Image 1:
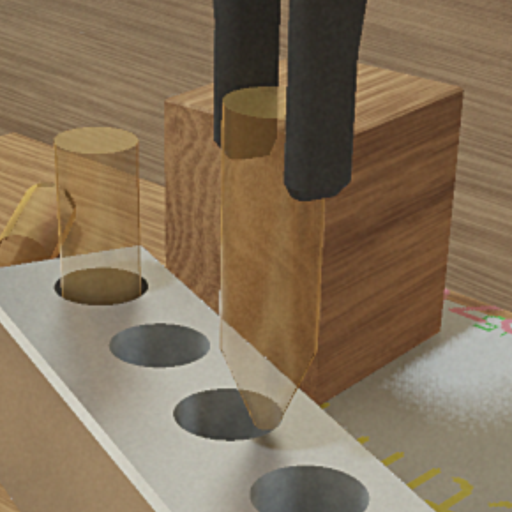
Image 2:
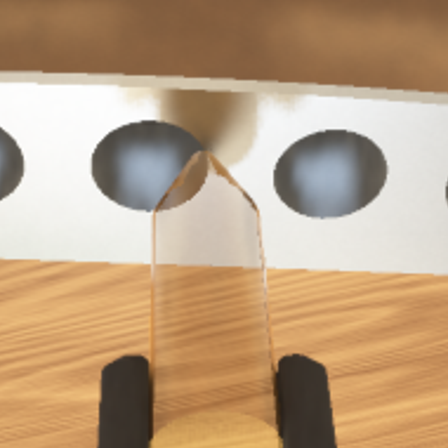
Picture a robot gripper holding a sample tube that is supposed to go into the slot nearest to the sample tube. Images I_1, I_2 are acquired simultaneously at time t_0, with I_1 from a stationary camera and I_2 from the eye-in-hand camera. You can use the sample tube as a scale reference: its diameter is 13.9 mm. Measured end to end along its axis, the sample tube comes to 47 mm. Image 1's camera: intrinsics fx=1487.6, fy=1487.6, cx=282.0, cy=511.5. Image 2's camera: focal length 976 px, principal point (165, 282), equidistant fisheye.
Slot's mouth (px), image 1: (228, 413)
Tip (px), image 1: (266, 424)
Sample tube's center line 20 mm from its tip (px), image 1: (270, 298)
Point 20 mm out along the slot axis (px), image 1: (230, 290)
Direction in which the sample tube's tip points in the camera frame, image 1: [-0.03, 0.85, 0.53]
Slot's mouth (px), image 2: (149, 167)
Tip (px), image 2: (203, 160)
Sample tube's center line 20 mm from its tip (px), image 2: (208, 263)
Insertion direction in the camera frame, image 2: [0.00, -0.72, 0.70]
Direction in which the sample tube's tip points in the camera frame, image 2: [0.00, -0.72, 0.70]
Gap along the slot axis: 0.1 cm
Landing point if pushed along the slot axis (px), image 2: (203, 155)
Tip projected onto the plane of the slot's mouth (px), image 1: (266, 432)
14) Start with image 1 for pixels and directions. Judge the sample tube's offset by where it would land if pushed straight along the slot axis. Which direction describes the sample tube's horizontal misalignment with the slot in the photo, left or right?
Right
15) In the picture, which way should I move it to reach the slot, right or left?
left
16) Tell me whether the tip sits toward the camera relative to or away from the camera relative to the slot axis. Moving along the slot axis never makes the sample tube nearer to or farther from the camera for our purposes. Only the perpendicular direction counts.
Toward
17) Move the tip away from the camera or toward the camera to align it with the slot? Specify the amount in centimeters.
Away, 0.5 cm
